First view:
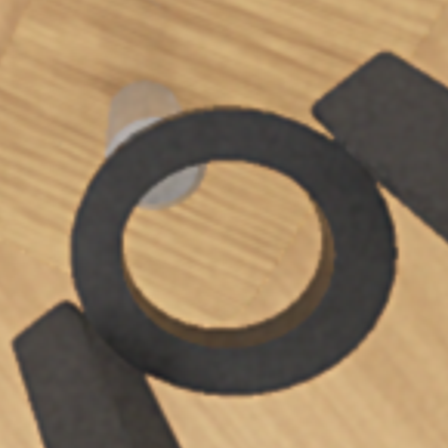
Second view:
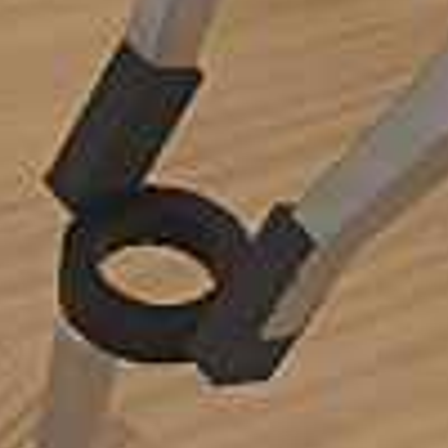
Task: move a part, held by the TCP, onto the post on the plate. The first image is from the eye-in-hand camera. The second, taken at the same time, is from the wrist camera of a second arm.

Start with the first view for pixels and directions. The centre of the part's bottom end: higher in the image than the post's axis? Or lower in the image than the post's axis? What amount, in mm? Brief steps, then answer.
Leading end at (218, 242), post at (155, 165)
Gap along the axis ≈ 1.0 mm
Pushed straight on, it lands at (217, 240)
Its miss has a component of 70.7 px toward the bottom of the picture
Scale that way ≈ 8.33 px/mm
Offset = 70.7 / 8.33 = 8.5 mm
Answer: 8.5 mm lower

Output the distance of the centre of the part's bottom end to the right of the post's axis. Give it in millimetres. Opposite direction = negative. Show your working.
Leading end at (218, 242), post at (155, 165)
Gap along the axis ≈ 1.0 mm
Pushed straight on, it lands at (217, 240)
Its miss has a component of 70.1 px to the right
Scale that way ≈ 9.32 px/mm
Offset = 70.1 / 9.32 = 7.5 mm
Answer: 7.5

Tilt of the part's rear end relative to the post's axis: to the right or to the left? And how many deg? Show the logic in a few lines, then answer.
Leading end at (218, 242)
10 mm back along its center line: (224, 258)
If it were straight, that would be at (227, 262)
The difference has a component of 3.2 px to the left
At about 10.38 px/mm, that's 3.2 / 10.38 = 0.3 mm
Its rear end leans asin(0.3 / 10) = 2° that way, so its leading end points to the right
Answer: 2° left
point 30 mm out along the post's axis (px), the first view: (166, 214)
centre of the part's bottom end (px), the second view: (154, 291)
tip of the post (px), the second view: (93, 315)
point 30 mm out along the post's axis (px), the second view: (119, 182)
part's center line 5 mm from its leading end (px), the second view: (157, 271)
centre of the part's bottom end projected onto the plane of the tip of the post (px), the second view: (153, 295)

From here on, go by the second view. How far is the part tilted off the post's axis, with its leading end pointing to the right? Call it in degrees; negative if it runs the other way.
3

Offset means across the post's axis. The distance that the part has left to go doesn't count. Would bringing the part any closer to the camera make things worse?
No

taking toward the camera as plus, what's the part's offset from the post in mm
-7.0 mm

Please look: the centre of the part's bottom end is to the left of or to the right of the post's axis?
right

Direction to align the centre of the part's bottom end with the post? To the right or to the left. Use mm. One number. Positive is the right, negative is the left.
-8.9
